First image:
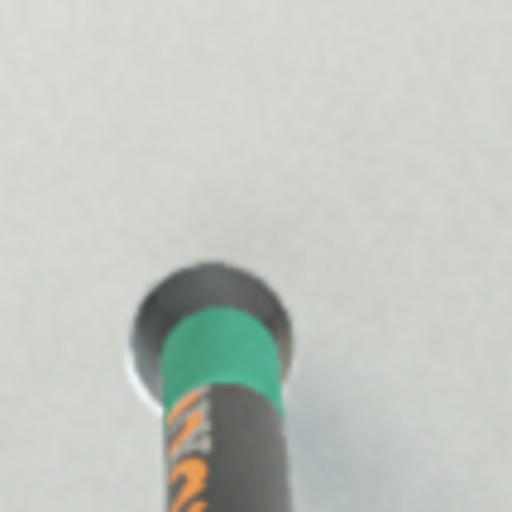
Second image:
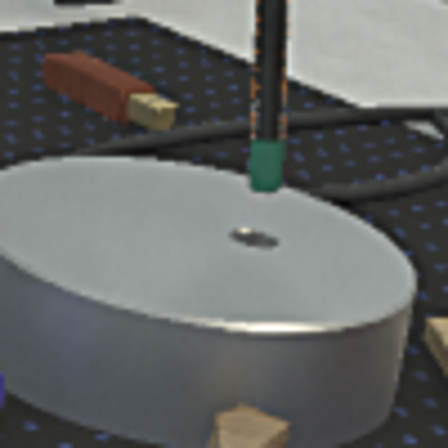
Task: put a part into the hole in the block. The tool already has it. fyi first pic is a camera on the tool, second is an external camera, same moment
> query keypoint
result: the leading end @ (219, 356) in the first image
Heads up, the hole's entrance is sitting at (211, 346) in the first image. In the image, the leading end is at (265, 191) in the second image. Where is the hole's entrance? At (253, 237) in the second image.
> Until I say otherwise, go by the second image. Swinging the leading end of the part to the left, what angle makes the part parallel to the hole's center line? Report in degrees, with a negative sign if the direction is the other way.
+8.1
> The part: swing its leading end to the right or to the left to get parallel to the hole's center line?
left
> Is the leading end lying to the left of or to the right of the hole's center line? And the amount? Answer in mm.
0.7 mm right
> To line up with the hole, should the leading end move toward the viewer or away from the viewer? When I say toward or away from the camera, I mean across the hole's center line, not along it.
away
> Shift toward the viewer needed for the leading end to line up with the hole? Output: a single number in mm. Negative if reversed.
-2.3
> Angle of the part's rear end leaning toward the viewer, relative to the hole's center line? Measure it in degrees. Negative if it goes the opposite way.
-6.8
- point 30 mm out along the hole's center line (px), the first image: (199, 465)
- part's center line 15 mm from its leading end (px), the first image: (226, 458)
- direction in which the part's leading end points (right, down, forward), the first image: [-0.05, -0.54, 0.84]
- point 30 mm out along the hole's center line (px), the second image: (276, 114)
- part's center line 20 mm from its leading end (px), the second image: (268, 104)
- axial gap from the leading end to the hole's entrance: 12.3 mm
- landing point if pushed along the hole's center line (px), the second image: (256, 241)
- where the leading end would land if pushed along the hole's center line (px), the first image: (223, 313)
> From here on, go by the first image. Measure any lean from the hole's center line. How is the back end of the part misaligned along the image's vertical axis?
Tilted down
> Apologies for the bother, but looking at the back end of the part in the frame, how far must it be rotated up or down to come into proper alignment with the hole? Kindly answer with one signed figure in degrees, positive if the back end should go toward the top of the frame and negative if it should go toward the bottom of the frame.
+10.2°
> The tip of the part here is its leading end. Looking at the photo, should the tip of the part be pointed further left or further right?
It should be pointed further right.
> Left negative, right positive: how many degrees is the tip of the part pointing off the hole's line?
-2.6°
